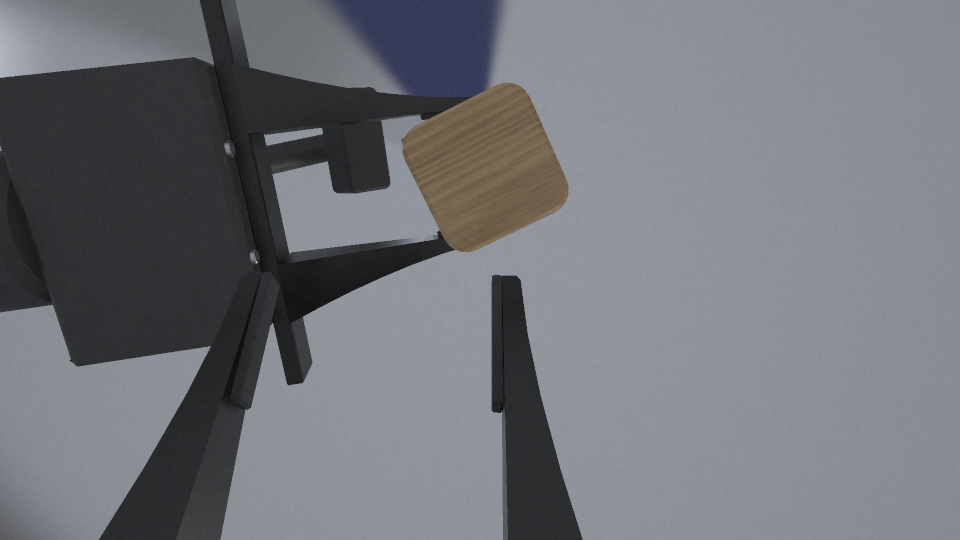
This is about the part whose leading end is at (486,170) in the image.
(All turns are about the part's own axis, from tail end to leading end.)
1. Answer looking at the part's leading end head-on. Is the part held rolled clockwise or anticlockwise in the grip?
anticlockwise
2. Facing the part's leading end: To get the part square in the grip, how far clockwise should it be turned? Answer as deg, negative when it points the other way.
19
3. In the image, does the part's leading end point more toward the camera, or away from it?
toward
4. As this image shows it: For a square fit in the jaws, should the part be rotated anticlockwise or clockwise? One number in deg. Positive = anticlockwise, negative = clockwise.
-19
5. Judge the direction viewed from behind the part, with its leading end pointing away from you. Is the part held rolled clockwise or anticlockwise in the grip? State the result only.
clockwise
